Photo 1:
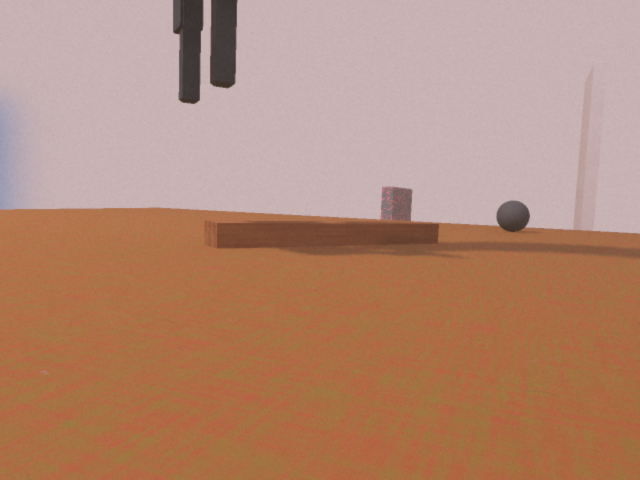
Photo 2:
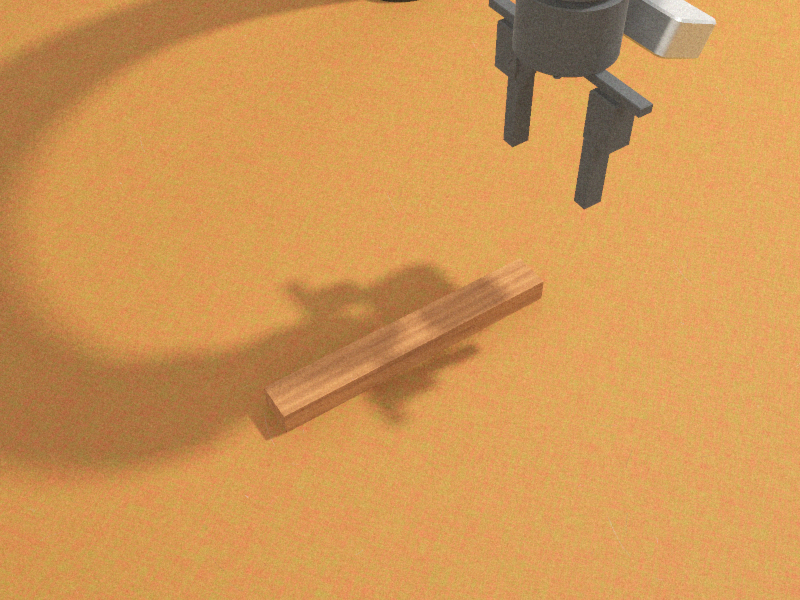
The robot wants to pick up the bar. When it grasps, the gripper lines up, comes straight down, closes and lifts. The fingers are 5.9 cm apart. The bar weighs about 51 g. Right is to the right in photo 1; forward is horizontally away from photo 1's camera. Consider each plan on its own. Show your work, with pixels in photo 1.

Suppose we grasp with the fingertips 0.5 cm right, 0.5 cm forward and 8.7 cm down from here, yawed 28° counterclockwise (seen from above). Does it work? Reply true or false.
Open fingertips: [180, 226] and [245, 232]
Their height above the table: 1.2 cm
Way in: clear.
The fingers overlap it by 0.5 cm from their tips.
They meet a corner or a slope.
That's too steep for friction to hold.
Answer: false

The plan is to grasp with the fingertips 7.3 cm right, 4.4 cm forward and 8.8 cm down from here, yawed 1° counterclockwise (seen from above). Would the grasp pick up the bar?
Open fingertips: [294, 228] and [334, 234]
Their height above the table: 1.0 cm
Way in: clear.
The fingers overlap it by 0.7 cm from their tips.
Width at the pads: 2.5 cm
Once gripped, the pads press on it head-on.
Weight: about 51 g
Center of mass: [333, 233], 1.8 cm horizontally from the middle of where it's gripped
The pads can hold that.
Answer: Yes

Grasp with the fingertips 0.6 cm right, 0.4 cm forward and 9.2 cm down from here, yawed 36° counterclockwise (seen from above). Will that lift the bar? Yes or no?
Open fingertips: [177, 233] and [250, 239]
Their height above the table: 0.7 cm
Way in: clear.
The fingers overlap it by 1.0 cm from their tips.
They meet a corner or a slope.
That's too steep for friction to hold.
Answer: No
